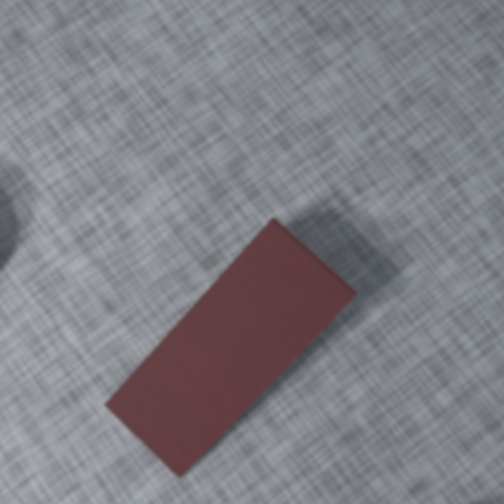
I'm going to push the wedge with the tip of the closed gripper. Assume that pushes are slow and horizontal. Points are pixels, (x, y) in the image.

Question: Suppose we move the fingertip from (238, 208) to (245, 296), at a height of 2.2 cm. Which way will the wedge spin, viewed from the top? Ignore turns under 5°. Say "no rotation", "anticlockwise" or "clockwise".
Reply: clockwise
